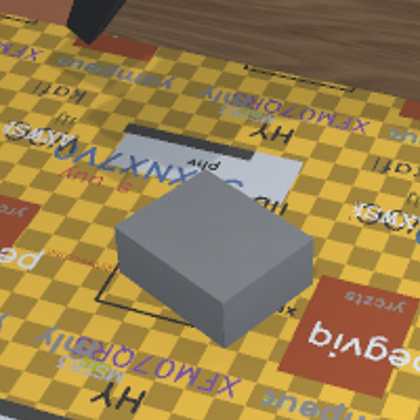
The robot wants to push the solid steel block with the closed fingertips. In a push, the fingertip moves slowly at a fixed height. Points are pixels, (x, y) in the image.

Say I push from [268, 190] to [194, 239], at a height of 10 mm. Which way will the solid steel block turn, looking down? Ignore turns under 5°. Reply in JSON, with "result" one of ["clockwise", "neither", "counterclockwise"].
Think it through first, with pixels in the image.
In the image, it goes mostly left.
The center of mass is at [214, 255]. Projected to the push's height, it's at [215, 262].
The push's line passes above the center of mass.
Pushing left, above the center of mass, turns it counterclockwise.
Answer: {"result": "counterclockwise"}
